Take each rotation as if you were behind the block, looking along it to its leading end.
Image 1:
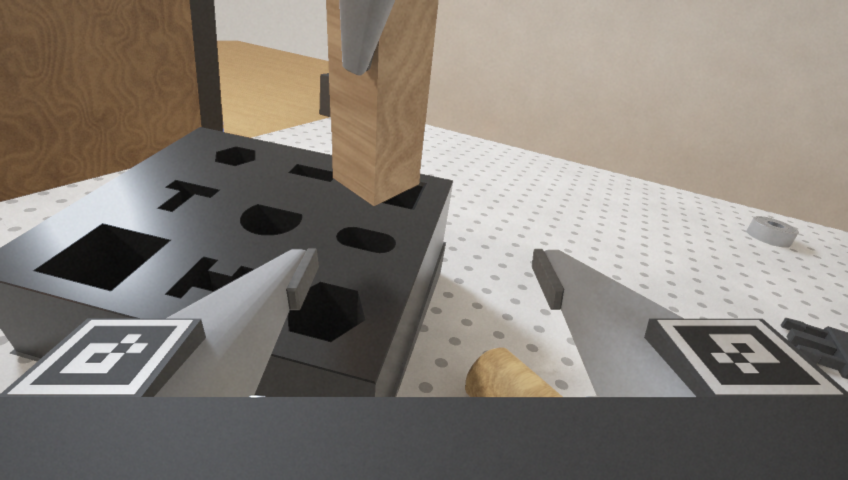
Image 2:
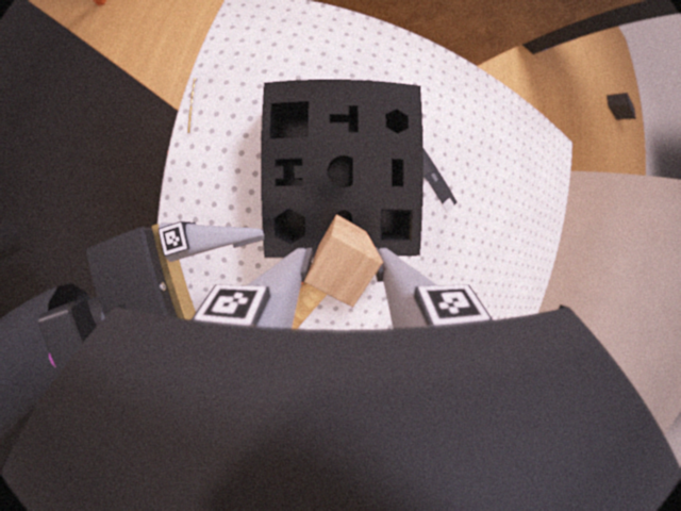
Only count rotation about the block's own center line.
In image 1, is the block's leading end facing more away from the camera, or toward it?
away
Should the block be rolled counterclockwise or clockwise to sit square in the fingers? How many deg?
counterclockwise, 30°
